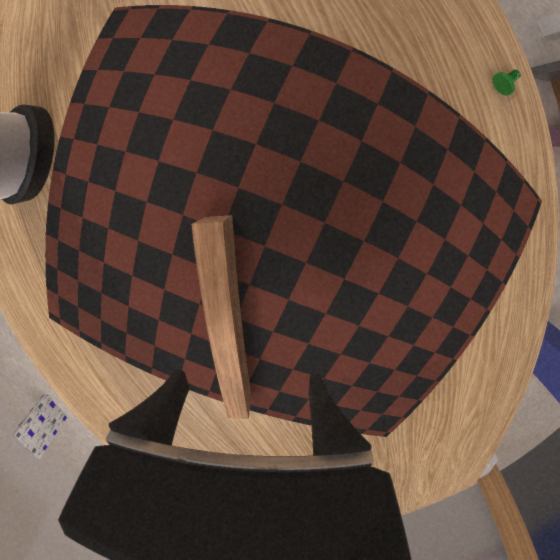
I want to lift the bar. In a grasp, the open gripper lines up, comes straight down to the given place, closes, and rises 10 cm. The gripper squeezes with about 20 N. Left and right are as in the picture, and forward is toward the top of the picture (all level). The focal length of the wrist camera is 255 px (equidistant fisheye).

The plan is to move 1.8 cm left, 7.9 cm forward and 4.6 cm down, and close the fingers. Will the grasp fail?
No

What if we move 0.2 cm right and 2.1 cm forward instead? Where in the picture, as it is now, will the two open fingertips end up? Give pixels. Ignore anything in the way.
(182, 352) and (316, 355)

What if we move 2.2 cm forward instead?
(178, 349) and (312, 353)
